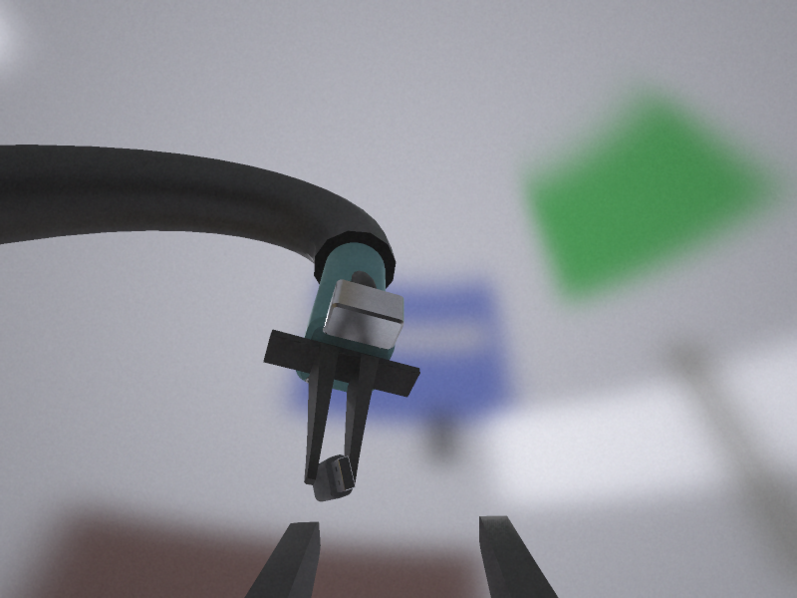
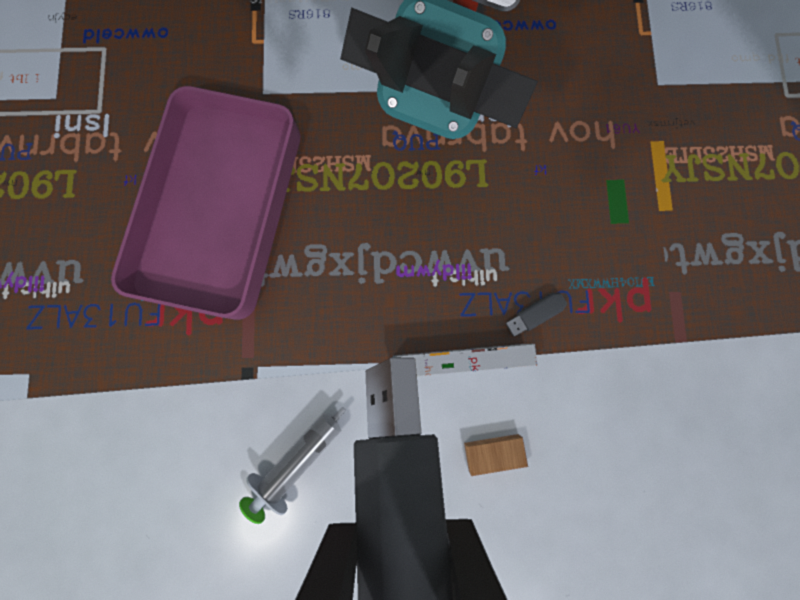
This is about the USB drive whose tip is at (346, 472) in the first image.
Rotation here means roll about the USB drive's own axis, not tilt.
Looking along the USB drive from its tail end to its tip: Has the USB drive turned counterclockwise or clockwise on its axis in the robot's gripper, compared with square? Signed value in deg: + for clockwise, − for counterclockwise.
26
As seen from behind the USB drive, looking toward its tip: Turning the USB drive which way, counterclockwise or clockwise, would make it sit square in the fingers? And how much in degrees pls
counterclockwise, 26°
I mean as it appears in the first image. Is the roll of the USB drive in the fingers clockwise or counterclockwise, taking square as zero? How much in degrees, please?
counterclockwise, 26°
